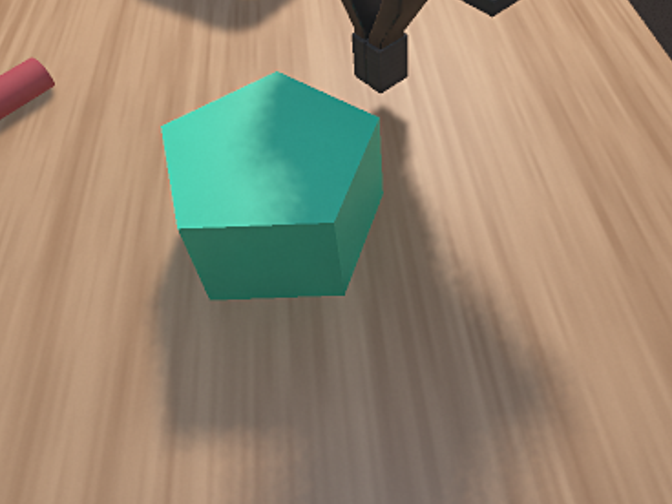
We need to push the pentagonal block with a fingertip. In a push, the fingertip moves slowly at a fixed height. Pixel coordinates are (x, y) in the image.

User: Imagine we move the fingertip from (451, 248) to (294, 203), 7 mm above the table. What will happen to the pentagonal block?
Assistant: It slides, and turns counterclockwise by about 20° (seen from above).

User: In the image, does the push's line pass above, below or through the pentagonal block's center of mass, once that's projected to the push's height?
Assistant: Above it

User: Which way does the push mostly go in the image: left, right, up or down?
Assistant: left
